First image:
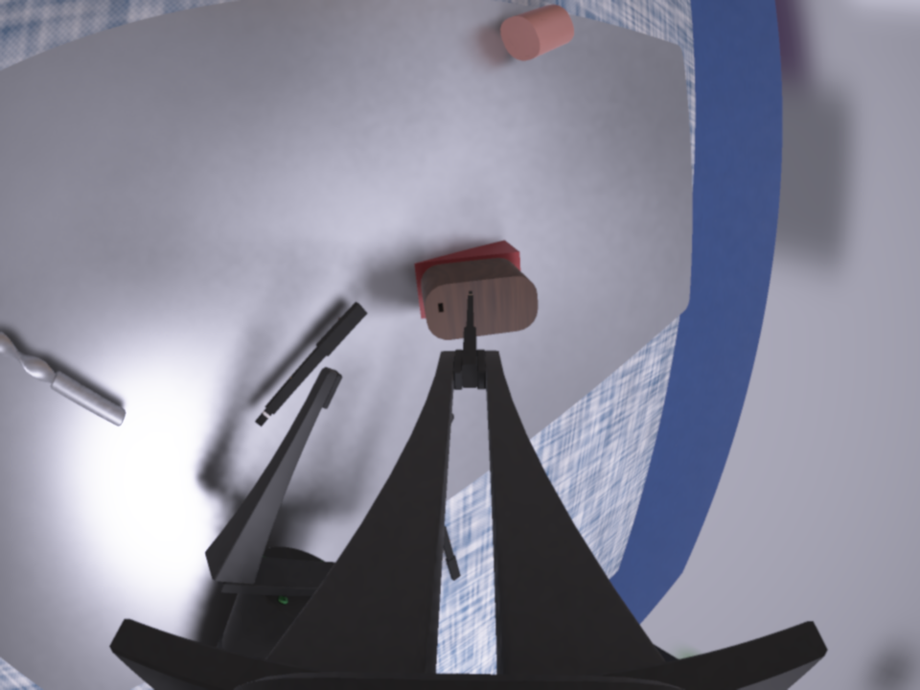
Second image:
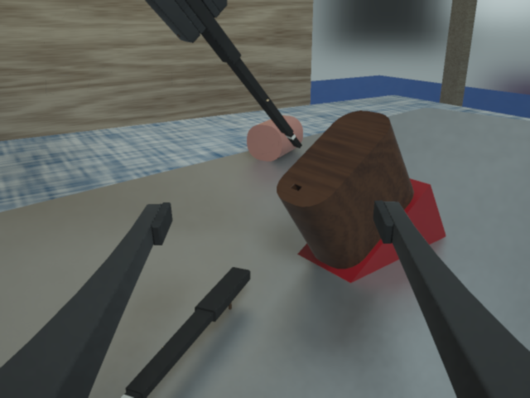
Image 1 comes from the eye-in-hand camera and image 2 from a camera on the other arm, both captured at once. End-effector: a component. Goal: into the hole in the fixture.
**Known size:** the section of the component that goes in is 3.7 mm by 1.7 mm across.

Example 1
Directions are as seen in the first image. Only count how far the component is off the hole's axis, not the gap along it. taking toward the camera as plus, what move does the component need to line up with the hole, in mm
-3.2 mm
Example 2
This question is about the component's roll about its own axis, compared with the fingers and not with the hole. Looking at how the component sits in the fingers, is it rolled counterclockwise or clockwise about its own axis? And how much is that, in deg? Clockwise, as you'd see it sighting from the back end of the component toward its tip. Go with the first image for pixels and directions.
Can't tell exactly from this view: probably between 15 degrees clockwise and 14 degrees counterclockwise. I'd look again from closer, or from another side.
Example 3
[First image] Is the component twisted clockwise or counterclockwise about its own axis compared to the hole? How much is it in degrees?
Unclear from this view: probably between 12 degrees clockwise and 17 degrees counterclockwise. I'd look again from closer, or from another side.
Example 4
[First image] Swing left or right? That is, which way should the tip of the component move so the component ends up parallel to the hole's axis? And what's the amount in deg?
Left, 9 degrees
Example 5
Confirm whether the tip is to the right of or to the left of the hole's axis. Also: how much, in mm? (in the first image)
Right, 13.9 mm
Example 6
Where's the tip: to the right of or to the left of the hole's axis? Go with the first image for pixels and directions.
Right
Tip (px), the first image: [470, 295]
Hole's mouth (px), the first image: [440, 307]
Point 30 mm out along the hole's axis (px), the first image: [447, 333]
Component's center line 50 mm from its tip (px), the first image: [470, 344]
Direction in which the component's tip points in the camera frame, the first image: [0.02, -0.42, 0.91]
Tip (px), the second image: [298, 145]
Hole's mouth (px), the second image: [296, 187]
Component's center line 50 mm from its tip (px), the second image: [220, 43]
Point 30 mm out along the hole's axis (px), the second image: [261, 124]
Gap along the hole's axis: 7.6 mm
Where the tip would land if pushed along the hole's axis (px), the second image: [305, 160]
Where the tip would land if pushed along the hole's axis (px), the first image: [467, 289]
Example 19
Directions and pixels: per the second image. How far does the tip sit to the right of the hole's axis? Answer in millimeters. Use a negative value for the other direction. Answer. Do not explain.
+7.8
